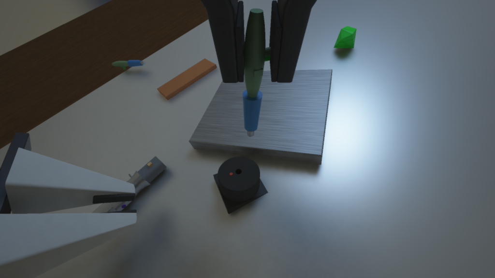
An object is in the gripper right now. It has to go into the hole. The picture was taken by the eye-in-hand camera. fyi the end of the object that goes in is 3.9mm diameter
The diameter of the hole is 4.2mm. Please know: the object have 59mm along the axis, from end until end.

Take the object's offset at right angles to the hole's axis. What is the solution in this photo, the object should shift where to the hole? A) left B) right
A
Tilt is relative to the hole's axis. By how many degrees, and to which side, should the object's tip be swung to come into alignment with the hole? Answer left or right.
2 degrees, right
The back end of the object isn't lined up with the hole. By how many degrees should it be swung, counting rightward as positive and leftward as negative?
-2°
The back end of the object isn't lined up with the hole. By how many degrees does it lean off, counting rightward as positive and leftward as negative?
+2°
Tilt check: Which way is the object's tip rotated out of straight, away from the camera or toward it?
The tip is rotated 3° away from the camera.
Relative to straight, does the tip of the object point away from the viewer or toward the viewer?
away
